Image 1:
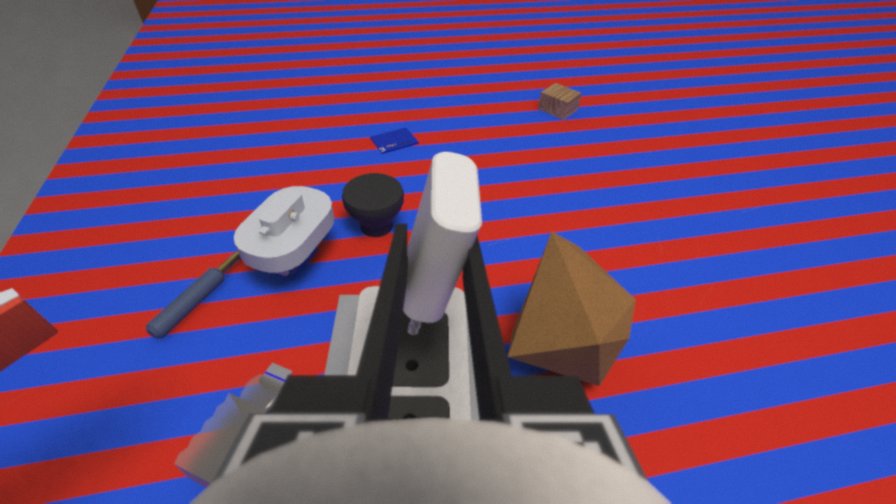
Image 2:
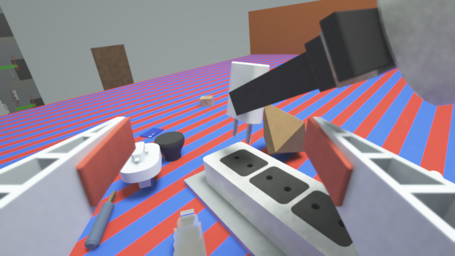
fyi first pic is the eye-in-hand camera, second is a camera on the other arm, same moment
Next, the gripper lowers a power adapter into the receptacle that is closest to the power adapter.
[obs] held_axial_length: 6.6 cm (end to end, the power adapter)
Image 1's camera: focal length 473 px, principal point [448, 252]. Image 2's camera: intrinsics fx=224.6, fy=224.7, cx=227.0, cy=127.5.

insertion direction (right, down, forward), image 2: [0.10, 0.91, 0.41]
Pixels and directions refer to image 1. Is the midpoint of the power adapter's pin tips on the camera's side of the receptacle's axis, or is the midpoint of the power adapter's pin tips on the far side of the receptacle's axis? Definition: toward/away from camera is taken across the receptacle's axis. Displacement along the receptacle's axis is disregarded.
far side
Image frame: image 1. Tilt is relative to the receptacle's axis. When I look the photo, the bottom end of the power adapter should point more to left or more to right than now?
right
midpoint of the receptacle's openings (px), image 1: [412, 345]
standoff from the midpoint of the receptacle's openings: 23 mm
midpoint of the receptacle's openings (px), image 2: [243, 161]
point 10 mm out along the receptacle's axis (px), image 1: [412, 332]
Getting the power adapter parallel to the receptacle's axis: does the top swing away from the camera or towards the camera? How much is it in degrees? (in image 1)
away, 1°
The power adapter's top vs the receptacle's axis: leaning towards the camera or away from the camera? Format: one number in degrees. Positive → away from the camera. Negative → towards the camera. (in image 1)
-1
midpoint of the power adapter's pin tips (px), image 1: [413, 311]
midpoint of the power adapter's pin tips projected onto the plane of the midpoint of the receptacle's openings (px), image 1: [414, 342]
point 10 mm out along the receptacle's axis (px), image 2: [242, 152]
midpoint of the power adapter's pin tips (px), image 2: [240, 139]
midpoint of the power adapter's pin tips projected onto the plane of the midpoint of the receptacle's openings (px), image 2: [242, 160]
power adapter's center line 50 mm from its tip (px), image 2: [247, 83]
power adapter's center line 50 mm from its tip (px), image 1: [443, 223]
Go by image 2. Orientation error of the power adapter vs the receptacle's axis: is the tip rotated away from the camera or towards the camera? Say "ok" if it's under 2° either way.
towards
